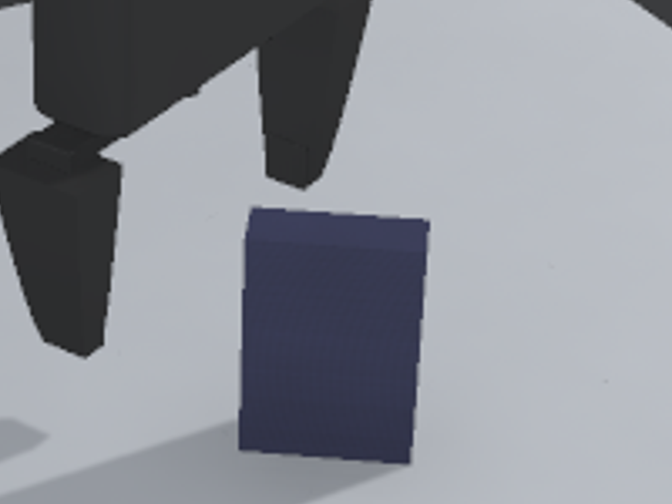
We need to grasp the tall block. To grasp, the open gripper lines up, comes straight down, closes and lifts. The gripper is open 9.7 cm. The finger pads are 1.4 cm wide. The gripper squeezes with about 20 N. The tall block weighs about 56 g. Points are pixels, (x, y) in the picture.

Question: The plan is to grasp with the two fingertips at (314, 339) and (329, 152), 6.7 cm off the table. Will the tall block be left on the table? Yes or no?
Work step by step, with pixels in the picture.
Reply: Way in: clear.
The fingers overlap it by 0.6 cm from their tips.
Width at the pads: 1.7 cm
Once gripped, the pads press on it head-on.
Weight: about 56 g
Center of mass: (331, 337), 0.4 cm horizontally from the middle of where it's gripped
The pads can hold that.
Answer: No
